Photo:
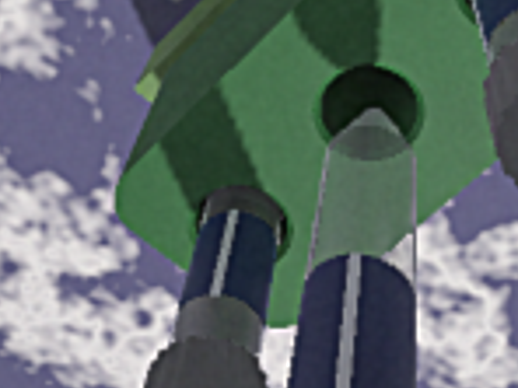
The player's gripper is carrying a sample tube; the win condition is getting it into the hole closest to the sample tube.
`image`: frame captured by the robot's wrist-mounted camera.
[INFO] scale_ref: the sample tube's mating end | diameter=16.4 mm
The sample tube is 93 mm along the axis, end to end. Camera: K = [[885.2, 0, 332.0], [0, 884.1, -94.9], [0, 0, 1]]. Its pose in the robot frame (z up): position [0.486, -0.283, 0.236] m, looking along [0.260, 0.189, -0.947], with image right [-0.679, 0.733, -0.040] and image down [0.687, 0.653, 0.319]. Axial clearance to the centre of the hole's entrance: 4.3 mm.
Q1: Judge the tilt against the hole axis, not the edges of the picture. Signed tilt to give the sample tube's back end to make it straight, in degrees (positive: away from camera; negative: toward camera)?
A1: -2°
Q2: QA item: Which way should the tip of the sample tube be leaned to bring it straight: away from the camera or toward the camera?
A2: The tip should be leaned 2° away from the camera.
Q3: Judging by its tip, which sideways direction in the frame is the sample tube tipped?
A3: Right
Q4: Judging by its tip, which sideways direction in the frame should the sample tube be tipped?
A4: Left
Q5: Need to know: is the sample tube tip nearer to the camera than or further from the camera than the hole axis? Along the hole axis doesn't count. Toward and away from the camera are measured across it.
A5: nearer
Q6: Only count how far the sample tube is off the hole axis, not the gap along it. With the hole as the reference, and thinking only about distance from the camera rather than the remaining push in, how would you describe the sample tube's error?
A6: Closer to the camera than the target
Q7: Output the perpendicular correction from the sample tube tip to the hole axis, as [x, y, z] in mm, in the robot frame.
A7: [2.0, 0.3, 0.0]
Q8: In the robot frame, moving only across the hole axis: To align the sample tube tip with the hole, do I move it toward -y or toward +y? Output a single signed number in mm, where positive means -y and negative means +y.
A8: -0.3
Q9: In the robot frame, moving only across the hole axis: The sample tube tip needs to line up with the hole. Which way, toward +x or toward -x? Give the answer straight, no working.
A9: +x
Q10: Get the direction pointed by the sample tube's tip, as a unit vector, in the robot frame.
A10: [-0.06, 0.02, -1.00]
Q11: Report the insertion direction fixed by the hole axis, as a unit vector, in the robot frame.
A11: [0.00, 0.00, -1.00]
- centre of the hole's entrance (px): x=368, y=112
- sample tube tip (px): x=374, y=117
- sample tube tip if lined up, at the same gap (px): x=368, y=124
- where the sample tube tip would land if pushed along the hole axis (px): x=374, y=105
